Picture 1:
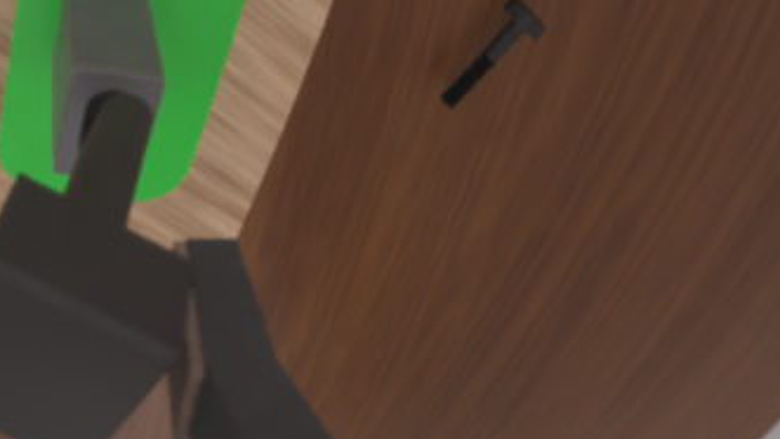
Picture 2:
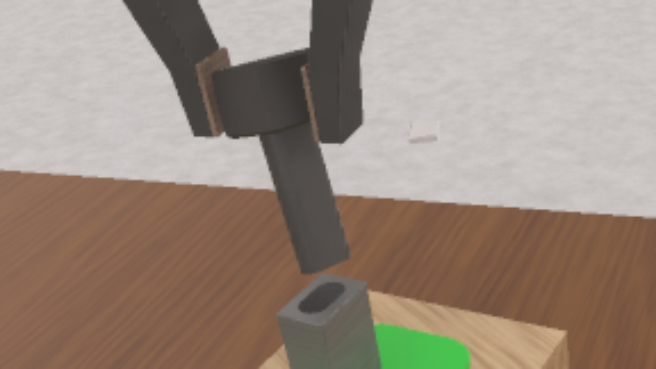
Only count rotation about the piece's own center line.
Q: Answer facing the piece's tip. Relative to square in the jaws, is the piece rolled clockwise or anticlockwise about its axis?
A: anticlockwise
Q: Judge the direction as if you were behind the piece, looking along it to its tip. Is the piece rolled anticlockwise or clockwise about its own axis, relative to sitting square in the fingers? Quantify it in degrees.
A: clockwise, 24 deg
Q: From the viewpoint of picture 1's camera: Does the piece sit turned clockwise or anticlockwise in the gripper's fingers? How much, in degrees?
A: clockwise, 24 deg
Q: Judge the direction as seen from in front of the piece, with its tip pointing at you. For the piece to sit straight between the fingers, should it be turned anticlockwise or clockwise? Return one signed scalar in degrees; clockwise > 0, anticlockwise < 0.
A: 24
